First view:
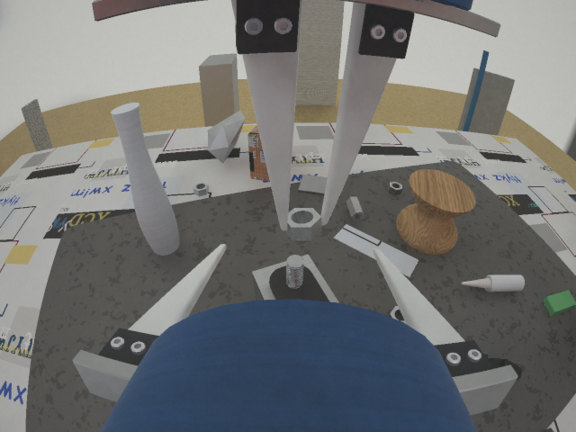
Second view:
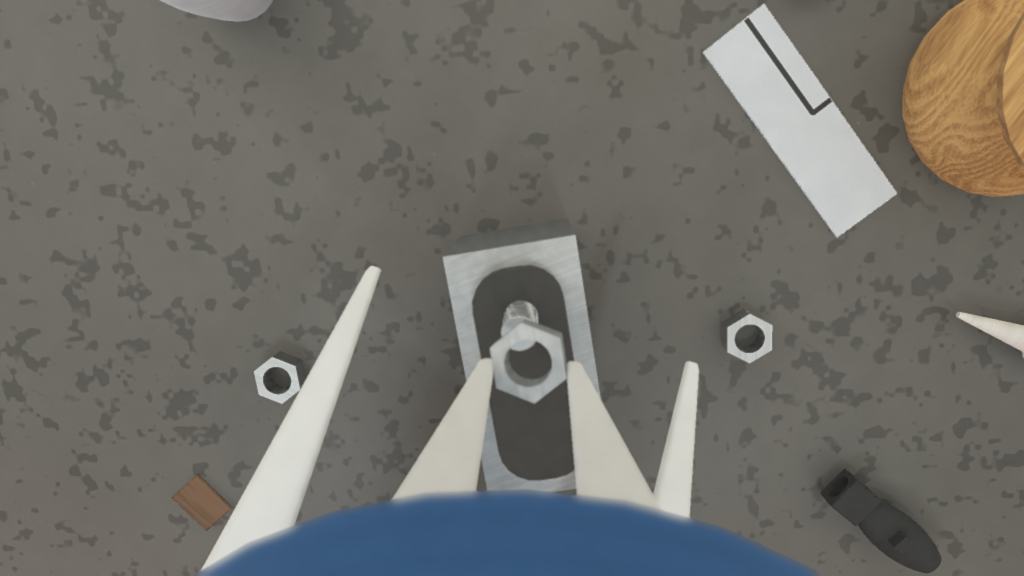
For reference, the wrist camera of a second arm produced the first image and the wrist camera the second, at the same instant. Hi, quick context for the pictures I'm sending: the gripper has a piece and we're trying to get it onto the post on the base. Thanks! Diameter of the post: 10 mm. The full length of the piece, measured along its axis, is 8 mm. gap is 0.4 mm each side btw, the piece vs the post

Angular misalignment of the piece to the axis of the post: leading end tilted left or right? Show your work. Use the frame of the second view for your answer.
Leading end at (531, 356)
10 mm back along its center line: (527, 364)
If it were straight, that would be at (531, 369)
The difference has a component of 3.7 px left
At about 4.49 px/mm, that's 3.7 / 4.49 = 0.8 mm
Its tail end leans asin(0.8 / 10) = 5° that way, so its leading end points right
So: Right
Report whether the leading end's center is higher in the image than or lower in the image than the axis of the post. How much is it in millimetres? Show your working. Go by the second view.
Leading end at (531, 356), post at (519, 333)
Gap along the axis ≈ 21.9 mm
Pushed straight on, it lands at (531, 333)
Its miss has a component of 0.9 px up in the image
Scale that way ≈ 3.62 px/mm
Offset = 0.9 / 3.62 = 0.2 mm
So: Higher, 0.2 mm
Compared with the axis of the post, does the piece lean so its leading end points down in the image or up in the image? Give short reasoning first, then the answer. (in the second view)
Leading end at (531, 356)
10 mm back along its center line: (527, 364)
If it were straight, that would be at (531, 369)
The difference has a component of 5.1 px up in the image
At about 4.31 px/mm, that's 5.1 / 4.31 = 1.2 mm
Its tail end leans asin(1.2 / 10) = 7° that way, so its leading end points down in the image
So: Down
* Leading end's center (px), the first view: (303, 230)
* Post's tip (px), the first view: (295, 260)
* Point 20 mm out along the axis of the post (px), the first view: (296, 234)
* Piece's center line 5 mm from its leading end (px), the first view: (302, 222)
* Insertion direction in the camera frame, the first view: [-0.03, 0.76, 0.65]
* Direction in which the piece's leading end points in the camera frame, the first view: [0.08, 0.81, 0.58]
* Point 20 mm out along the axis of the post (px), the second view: (517, 355)
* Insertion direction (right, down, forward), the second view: [0.03, -0.19, 0.98]
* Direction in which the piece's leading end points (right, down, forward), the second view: [0.12, -0.07, 0.99]
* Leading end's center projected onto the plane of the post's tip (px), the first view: (301, 259)
